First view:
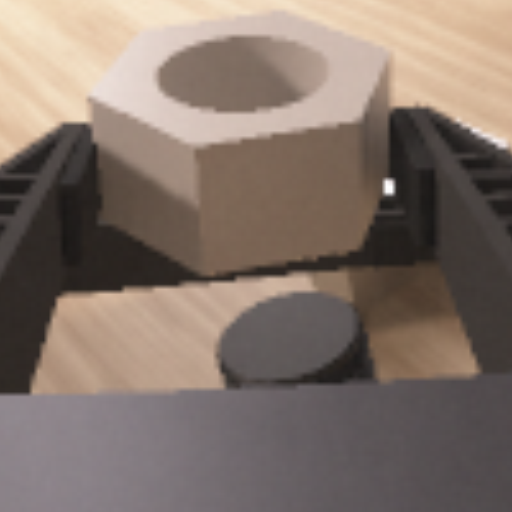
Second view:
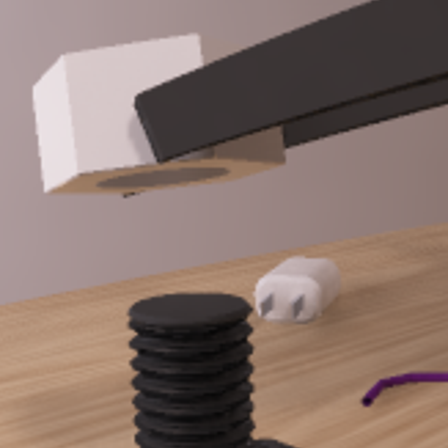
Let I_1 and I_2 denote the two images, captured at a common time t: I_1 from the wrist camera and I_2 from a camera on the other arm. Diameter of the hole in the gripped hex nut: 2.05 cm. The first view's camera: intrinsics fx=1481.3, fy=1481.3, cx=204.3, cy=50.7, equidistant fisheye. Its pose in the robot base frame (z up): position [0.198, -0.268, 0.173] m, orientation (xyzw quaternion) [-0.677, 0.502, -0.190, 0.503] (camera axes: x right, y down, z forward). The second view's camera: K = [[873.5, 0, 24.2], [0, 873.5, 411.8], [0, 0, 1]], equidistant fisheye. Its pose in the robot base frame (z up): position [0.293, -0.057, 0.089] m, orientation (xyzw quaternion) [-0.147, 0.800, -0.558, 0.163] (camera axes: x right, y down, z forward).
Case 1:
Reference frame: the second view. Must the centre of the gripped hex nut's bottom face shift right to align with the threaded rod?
Yes

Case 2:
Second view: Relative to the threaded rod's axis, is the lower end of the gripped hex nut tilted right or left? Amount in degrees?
3 degrees right

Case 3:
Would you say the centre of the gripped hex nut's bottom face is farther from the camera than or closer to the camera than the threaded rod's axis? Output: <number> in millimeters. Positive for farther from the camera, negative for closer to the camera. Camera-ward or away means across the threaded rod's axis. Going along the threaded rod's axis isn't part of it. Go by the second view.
-0.8

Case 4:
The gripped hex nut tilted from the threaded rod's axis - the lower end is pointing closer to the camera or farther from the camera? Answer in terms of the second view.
Closer

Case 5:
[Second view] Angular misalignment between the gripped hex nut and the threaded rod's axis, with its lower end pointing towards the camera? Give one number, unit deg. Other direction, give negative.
11
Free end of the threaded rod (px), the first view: (287,334)
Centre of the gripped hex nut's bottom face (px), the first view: (248,196)
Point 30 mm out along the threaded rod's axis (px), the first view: (231,136)
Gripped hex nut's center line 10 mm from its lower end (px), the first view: (245,124)
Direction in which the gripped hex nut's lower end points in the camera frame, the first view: [0.06, 0.90, 0.42]
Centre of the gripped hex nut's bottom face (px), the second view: (163,178)
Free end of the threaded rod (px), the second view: (189,304)
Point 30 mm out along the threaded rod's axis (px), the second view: (176,109)
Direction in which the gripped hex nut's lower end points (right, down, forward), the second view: [0.11, 0.98, 0.13]
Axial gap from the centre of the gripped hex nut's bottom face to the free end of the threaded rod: 19.8 mm
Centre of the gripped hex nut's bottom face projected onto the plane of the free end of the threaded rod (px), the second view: (171,306)
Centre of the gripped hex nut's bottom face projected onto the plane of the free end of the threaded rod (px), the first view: (284,321)
